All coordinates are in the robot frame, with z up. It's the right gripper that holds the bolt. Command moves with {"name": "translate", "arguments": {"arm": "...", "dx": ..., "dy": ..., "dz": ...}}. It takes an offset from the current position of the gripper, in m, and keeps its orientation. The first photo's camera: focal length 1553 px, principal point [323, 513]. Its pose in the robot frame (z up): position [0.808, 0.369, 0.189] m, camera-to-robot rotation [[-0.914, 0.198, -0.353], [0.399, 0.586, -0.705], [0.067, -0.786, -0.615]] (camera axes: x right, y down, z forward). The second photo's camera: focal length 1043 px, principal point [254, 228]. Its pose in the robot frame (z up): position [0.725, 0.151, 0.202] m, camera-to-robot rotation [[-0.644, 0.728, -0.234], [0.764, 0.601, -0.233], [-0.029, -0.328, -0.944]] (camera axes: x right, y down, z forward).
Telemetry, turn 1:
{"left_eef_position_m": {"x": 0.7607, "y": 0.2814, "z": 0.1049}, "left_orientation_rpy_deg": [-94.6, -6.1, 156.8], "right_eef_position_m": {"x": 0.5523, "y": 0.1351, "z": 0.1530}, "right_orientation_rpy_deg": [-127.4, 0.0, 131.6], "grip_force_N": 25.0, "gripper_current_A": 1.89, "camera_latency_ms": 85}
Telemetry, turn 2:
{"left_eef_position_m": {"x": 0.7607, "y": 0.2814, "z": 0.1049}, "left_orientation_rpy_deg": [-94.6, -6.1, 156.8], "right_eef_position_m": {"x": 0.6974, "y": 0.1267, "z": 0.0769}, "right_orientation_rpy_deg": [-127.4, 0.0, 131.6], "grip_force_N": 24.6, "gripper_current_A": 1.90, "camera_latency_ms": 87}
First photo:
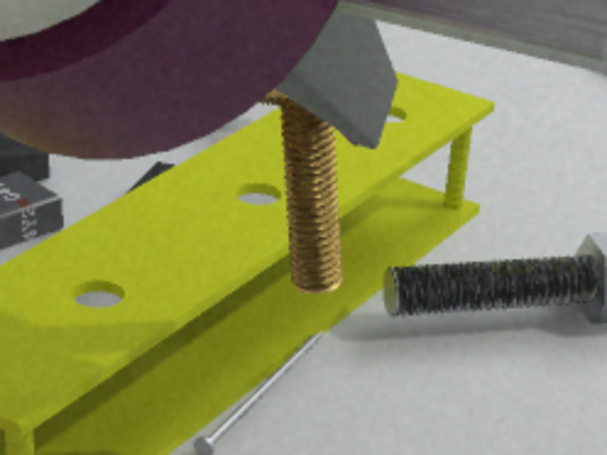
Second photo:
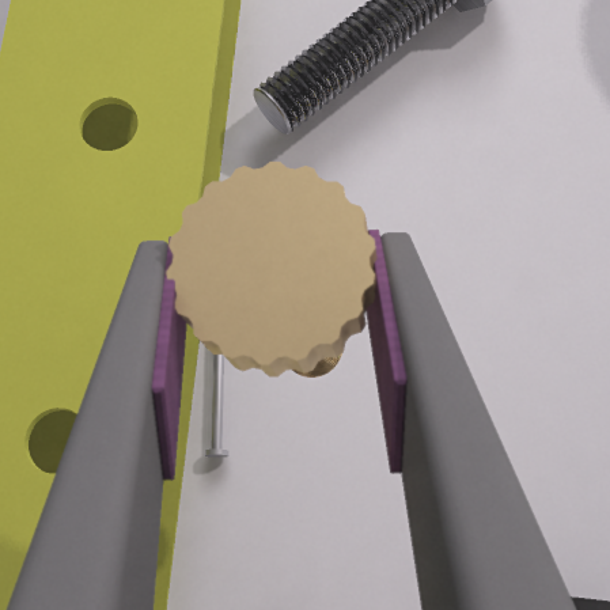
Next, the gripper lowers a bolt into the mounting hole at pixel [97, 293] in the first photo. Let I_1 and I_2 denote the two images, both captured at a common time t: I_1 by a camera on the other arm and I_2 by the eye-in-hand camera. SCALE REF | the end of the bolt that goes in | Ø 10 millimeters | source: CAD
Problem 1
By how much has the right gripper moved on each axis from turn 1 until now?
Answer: {"x": 0.1451, "y": -0.0084, "z": -0.0761}

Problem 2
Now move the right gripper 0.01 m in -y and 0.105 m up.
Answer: {"name": "translate", "arguments": {"arm": "right", "dx": 0.0000, "dy": -0.0100, "dz": 0.1050}}

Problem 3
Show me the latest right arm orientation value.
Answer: [-127.4, 0.0, 131.6]
